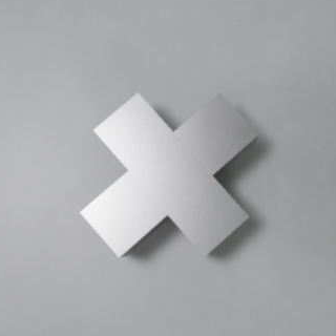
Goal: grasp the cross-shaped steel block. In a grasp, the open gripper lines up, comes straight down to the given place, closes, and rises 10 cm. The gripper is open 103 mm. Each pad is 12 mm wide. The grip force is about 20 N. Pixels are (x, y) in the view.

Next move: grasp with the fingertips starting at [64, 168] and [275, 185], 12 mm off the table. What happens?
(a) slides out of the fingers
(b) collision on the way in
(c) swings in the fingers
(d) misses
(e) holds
e
